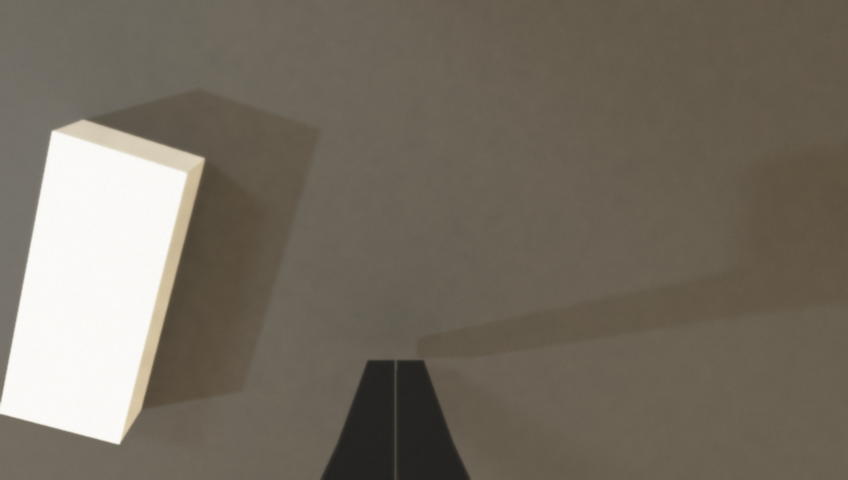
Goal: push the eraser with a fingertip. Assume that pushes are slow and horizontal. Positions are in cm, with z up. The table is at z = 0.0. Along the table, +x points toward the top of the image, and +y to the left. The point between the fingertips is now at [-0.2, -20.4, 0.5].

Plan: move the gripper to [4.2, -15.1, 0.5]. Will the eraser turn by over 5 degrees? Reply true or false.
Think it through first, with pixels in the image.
The push goes from [395, 368] to [77, 141].
In the image, it goes mostly left.
The center of mass is at [101, 286].
The push's line passes above the center of mass.
Pushing left, above the center of mass, turns it counterclockwise.
Answer: true

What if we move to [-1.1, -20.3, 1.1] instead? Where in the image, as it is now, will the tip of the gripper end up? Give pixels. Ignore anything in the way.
[390, 430]
